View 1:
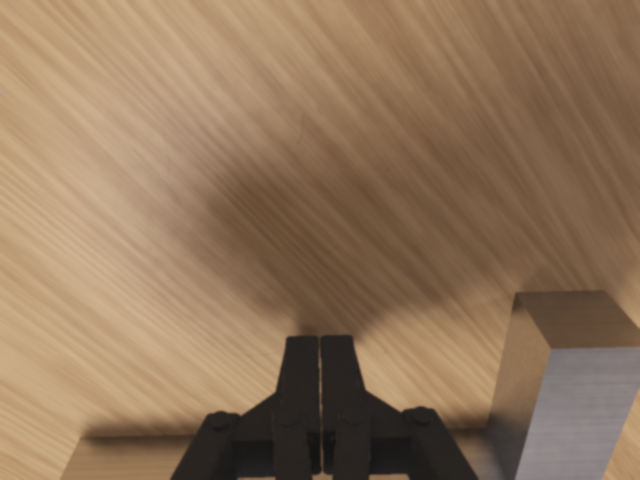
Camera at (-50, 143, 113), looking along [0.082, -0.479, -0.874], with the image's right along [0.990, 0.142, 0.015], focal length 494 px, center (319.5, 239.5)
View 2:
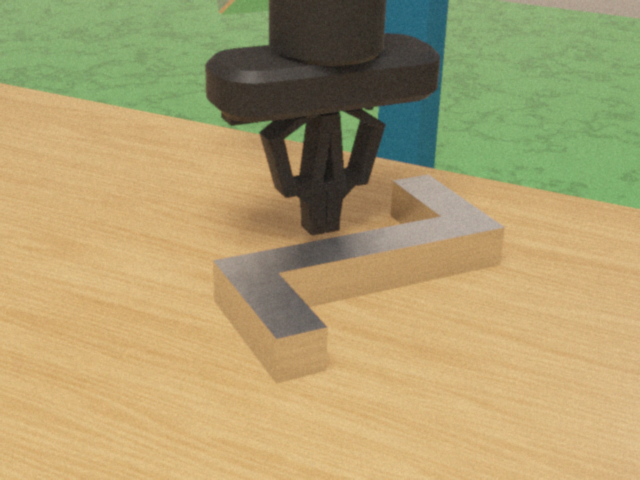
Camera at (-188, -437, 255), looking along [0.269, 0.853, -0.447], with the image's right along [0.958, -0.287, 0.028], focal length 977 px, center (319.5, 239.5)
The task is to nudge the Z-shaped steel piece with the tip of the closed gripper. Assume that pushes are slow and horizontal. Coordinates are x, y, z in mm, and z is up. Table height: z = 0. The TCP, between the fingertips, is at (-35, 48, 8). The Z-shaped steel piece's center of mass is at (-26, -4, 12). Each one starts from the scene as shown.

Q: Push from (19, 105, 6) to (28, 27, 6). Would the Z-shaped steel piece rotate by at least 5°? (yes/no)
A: yes

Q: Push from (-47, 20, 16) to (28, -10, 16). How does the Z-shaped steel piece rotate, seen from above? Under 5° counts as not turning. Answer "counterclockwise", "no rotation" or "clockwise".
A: clockwise

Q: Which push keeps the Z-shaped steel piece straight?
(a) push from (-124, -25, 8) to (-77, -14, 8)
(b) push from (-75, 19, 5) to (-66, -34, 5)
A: (a)

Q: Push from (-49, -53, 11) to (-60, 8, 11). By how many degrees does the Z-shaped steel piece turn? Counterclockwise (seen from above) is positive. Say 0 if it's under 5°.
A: -19

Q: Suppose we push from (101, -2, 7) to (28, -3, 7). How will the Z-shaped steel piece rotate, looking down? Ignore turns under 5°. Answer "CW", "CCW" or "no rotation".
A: no rotation

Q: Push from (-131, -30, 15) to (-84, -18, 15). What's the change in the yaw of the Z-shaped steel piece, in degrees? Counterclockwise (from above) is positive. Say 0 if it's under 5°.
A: 0

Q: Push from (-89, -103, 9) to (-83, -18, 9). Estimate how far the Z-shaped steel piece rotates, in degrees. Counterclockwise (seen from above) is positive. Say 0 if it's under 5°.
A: -21

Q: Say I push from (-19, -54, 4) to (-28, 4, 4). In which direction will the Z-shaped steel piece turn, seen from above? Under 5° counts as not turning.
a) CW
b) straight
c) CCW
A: b

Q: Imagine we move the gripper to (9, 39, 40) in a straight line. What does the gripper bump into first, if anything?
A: Nothing

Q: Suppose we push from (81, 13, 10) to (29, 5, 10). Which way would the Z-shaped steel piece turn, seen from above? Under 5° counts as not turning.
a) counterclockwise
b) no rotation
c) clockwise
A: b

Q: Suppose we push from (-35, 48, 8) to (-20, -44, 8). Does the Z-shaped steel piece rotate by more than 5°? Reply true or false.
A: false

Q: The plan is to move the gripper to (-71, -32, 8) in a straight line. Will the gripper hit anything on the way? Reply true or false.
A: true
